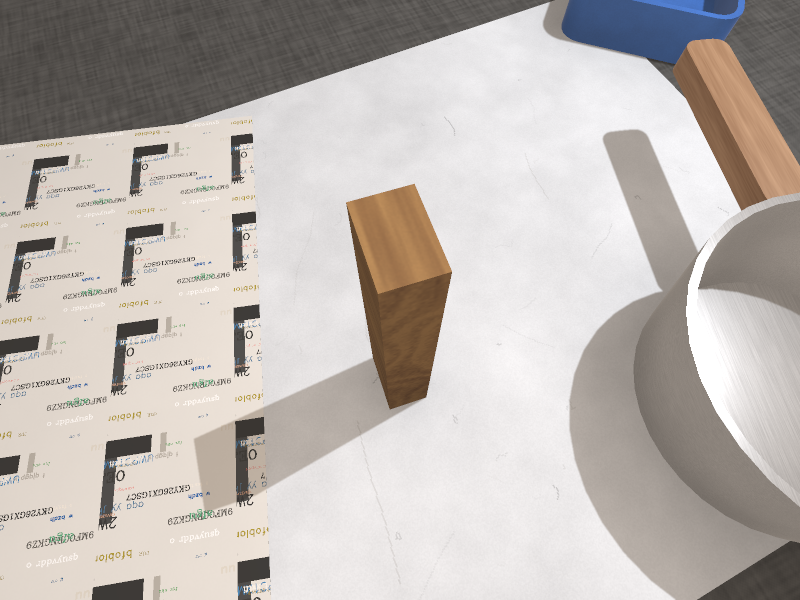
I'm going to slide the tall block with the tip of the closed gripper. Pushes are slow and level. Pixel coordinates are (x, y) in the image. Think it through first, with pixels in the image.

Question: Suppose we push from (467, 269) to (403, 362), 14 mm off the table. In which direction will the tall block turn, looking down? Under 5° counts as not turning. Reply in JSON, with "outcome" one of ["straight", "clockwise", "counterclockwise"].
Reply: Center of mass: (398, 329)
The line of the push goes through the center of mass.
The fingertip meets that side 38° from head-on, so it slides along it, and the force ends up right of the center of mass.
That turns it counterclockwise.
Answer: {"outcome": "counterclockwise"}
